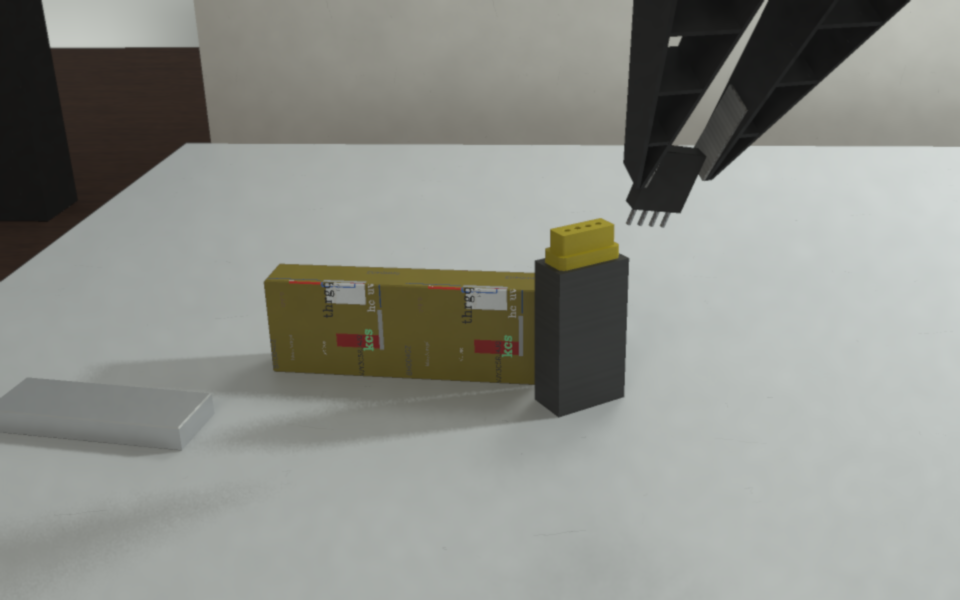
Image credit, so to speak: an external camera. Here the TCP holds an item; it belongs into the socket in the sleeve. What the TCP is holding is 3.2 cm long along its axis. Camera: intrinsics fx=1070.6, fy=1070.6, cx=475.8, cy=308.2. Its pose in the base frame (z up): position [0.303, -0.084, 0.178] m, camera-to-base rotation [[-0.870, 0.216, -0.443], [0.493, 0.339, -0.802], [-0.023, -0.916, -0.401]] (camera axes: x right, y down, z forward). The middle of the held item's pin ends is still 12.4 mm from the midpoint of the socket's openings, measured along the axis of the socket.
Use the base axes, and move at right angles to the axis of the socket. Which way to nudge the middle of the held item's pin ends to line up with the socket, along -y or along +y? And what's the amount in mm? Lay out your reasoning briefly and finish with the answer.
Move right ≈ -24.2 mm, along [-0.80, 0.60, 0.00]
Move to the far side ≈ 32.1 mm, along [-0.60, -0.80, 0.00]
y: -24.2 × 0.6 + 32.1 × -0.8 = -40.2 mm
So: -y, 40.2 mm
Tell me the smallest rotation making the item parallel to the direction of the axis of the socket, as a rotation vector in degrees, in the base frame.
[17, 11, 0]
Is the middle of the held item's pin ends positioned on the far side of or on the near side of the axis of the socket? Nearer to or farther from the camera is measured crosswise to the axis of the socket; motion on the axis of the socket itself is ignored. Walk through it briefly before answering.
Tip at (645, 225), socket at (582, 226)
Gap along the axis ≈ 12.4 mm
Pushed straight in, it lands at (643, 256)
Its miss has a component of 28.2 px to the near side
Scale that way ≈ 0.88 px/mm
Offset = 28.2 / 0.88 = 32.0 mm
So: near side
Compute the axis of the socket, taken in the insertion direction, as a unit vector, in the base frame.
[0.00, 0.00, -1.00]
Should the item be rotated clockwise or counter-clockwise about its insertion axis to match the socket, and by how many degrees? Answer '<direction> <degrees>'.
counter-clockwise 7
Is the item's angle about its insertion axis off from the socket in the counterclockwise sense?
No.
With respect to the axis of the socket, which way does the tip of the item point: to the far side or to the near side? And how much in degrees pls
far side, 8°
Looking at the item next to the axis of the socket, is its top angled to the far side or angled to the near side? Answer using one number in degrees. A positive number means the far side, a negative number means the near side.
-8
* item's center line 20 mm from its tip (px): (665, 178)
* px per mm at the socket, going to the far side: 0.8
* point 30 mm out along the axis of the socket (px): (583, 154)
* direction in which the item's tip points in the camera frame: [-0.29, 0.80, 0.53]
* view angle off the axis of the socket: 71°
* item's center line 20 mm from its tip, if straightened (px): (647, 173)
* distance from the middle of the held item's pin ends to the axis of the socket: 40.2 mm
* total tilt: 20°
